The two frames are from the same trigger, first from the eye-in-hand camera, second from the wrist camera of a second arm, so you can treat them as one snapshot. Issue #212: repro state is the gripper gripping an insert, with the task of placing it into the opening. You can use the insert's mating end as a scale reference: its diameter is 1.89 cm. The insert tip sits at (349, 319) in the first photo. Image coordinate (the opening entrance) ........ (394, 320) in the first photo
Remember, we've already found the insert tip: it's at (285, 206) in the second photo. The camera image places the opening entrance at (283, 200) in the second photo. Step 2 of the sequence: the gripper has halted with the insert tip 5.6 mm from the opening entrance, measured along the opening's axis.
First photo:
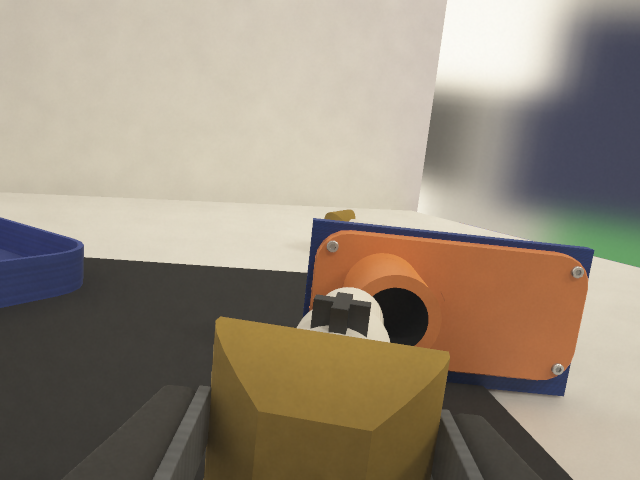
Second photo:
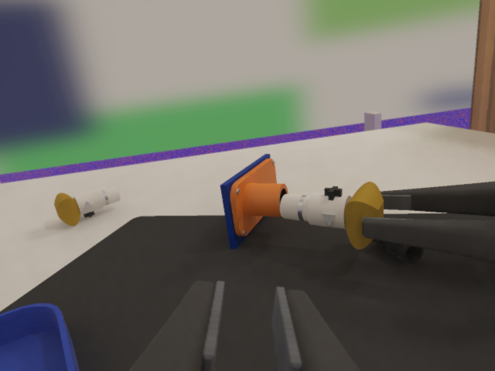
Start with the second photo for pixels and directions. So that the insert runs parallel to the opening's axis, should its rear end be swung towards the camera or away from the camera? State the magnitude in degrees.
Away, 8 deg
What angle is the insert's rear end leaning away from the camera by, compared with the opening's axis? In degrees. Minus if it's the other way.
-8
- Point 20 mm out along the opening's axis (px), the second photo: (308, 201)
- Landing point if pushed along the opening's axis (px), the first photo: (348, 312)
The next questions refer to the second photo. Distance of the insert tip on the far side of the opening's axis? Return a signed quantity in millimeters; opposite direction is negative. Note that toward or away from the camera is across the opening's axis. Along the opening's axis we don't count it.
-13
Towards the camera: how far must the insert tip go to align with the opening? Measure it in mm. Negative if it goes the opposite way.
-13
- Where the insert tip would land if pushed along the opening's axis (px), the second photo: (278, 205)
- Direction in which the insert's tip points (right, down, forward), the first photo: [0.14, -0.16, 0.98]
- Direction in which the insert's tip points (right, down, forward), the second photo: [-0.84, -0.05, 0.54]
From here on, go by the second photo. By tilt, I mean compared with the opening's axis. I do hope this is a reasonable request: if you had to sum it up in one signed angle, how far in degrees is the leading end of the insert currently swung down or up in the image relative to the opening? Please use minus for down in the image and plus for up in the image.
+3°
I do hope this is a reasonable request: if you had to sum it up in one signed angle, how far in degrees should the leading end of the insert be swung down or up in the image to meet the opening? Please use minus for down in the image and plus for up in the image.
-3°
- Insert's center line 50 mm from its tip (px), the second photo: (352, 212)
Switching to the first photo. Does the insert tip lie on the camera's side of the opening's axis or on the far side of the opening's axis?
Camera's side
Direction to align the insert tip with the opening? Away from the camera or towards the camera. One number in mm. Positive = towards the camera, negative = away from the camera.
-6
